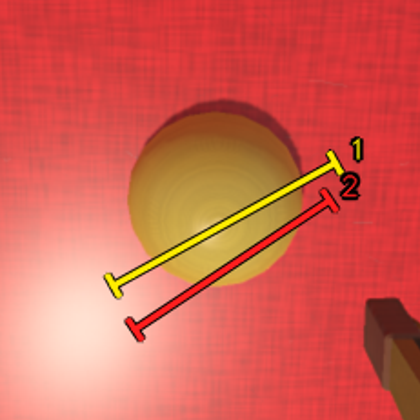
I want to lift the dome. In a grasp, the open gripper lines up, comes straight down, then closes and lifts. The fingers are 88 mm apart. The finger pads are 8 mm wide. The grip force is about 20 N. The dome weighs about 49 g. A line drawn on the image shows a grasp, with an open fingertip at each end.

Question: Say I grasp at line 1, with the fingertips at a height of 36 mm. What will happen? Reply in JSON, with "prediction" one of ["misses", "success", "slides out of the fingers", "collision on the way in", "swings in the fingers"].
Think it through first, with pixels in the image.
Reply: Open fingertips: (113, 285) and (335, 163)
Way in: clear.
Between the pads: nothing. They close 2 mm short of it.
Answer: {"prediction": "misses"}
